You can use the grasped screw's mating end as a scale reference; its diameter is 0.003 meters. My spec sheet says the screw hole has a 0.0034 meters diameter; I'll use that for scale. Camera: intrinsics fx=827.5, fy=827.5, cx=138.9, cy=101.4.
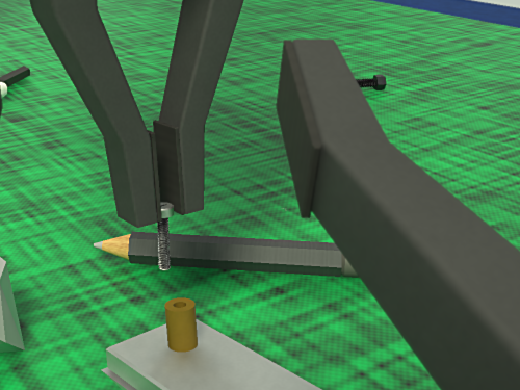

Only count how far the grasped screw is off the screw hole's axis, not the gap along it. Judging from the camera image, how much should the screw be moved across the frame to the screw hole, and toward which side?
3 mm toward the right
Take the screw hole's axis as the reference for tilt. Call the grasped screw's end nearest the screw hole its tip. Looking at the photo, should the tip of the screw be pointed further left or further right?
It should be pointed further right.
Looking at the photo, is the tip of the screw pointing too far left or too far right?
It's pointing too far left.
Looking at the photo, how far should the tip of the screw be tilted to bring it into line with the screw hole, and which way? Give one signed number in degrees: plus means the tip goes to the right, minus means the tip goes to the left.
2°
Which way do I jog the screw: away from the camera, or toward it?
toward
